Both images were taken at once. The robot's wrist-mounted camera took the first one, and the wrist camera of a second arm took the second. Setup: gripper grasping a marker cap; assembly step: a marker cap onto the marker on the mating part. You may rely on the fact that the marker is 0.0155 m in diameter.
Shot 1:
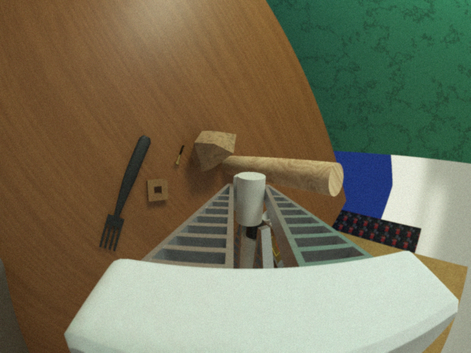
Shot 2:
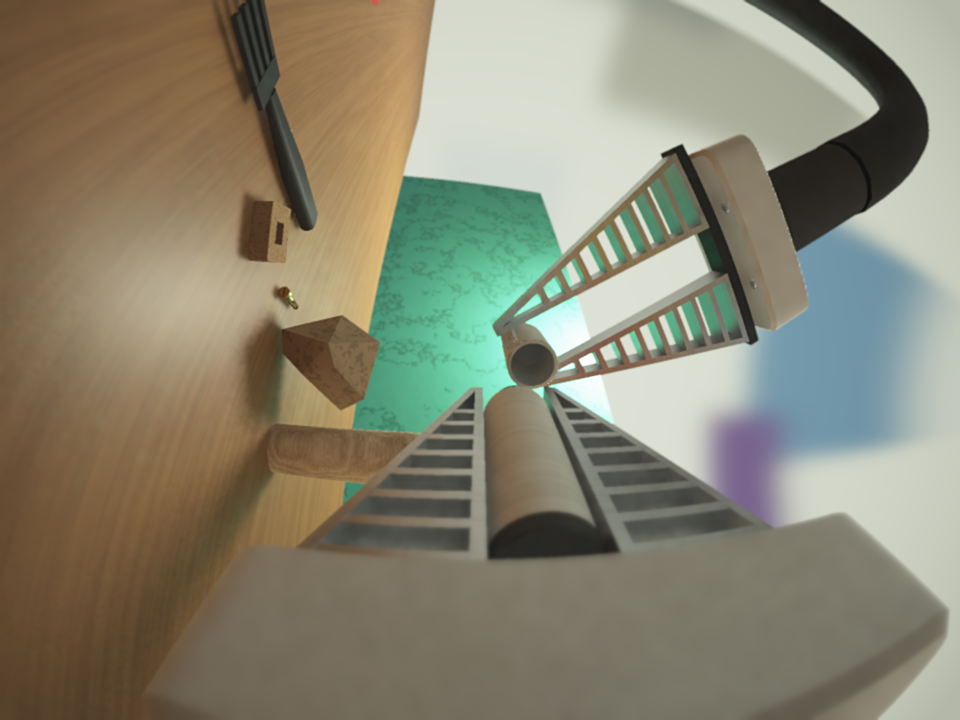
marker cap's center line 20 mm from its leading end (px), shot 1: (250, 195)
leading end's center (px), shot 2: (532, 364)
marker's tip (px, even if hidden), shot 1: (256, 212)
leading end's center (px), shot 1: (248, 220)
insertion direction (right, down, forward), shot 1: [-0.03, 0.96, 0.29]
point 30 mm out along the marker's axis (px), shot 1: (258, 176)
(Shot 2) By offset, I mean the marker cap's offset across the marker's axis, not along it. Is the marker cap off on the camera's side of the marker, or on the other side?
the camera's side
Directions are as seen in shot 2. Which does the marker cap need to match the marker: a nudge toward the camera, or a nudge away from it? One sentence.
It needs a nudge away from the camera.
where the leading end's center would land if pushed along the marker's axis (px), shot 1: (248, 220)
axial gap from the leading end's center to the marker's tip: 0.2 mm
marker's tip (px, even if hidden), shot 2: (511, 395)
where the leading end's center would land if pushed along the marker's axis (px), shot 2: (532, 365)
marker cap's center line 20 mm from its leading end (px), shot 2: (527, 351)
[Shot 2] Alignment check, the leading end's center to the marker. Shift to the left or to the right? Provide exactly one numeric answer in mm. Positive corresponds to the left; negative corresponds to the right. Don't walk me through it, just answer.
11.0
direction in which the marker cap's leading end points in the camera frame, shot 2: [0.00, 0.26, -0.97]
